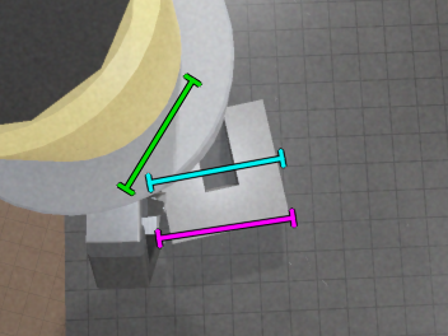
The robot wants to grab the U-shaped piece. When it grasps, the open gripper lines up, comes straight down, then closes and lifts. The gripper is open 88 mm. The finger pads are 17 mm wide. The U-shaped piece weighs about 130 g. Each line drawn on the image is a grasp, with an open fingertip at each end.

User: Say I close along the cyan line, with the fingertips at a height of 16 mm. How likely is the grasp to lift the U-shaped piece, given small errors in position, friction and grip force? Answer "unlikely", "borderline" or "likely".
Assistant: likely
